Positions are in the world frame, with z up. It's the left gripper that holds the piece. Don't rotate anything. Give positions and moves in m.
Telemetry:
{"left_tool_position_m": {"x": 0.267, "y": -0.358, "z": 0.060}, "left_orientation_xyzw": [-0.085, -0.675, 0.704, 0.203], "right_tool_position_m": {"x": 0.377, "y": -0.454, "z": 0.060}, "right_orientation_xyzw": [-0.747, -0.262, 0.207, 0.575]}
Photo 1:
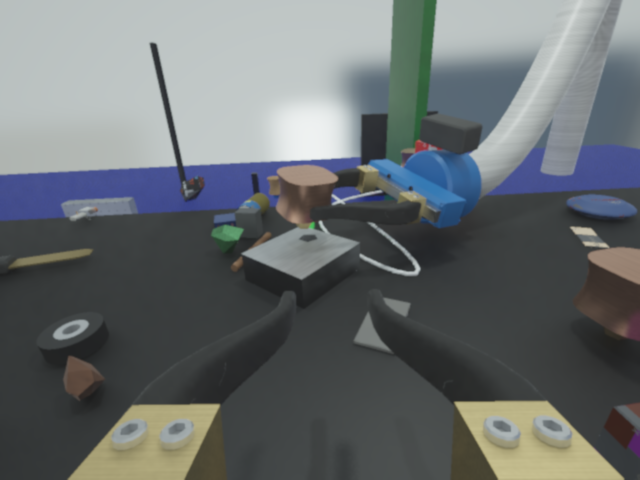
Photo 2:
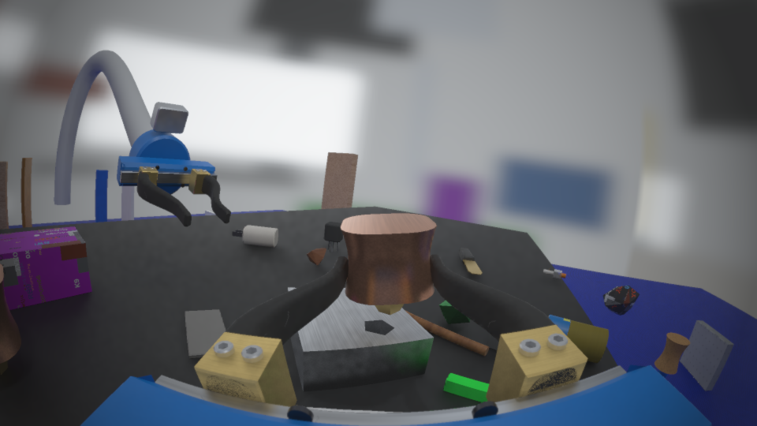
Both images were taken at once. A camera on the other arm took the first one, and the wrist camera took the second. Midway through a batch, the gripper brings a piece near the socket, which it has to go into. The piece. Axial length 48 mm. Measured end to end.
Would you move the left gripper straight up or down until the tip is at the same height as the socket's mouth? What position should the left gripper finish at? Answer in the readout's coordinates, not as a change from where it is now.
{"x": 0.267, "y": -0.358, "z": 0.050}
